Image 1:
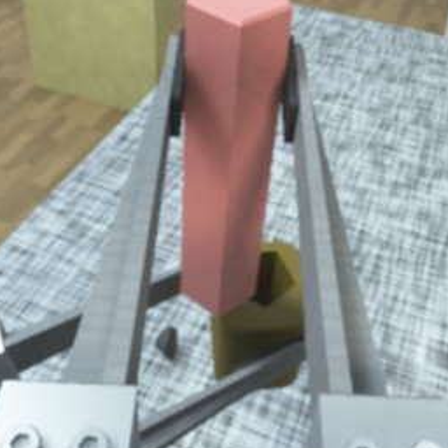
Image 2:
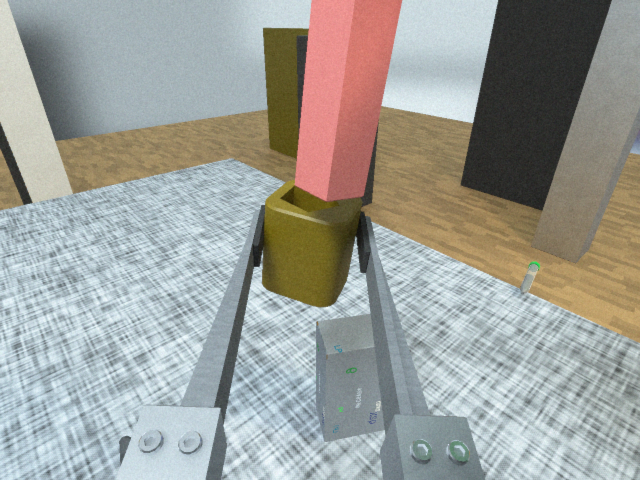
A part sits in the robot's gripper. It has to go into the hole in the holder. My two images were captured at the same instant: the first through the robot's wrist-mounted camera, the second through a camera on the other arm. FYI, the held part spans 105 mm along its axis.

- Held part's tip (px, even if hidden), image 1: (217,285)
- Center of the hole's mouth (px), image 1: (260,276)
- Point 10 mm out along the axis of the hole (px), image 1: (263,257)
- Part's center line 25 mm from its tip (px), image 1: (221,233)
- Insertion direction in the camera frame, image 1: [-0.06, 0.79, 0.61]
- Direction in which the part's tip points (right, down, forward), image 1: [-0.07, 0.79, 0.61]
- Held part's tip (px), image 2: (329,188)
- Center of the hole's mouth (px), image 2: (310,197)
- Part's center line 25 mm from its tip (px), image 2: (340,112)
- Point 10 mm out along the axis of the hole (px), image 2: (313,174)
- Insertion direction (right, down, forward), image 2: [-0.12, 0.84, 0.53]
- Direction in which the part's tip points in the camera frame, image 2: [-0.12, 0.84, 0.52]
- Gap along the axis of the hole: 13.7 mm
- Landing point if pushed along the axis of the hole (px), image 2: (324,223)
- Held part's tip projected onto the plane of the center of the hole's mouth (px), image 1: (216,310)
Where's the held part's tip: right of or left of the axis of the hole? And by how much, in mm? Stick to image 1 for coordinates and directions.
13.8 mm left
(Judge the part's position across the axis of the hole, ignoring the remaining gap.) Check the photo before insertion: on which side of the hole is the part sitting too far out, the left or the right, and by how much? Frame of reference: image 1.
The left, 13.8 mm
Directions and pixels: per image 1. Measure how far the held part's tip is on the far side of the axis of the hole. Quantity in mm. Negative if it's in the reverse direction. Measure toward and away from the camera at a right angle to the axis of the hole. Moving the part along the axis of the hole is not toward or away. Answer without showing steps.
-14.8
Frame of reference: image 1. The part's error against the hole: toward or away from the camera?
Toward
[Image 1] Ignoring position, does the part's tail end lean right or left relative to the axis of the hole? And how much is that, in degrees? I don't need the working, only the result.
0.4° right
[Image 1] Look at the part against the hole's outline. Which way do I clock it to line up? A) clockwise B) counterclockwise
B
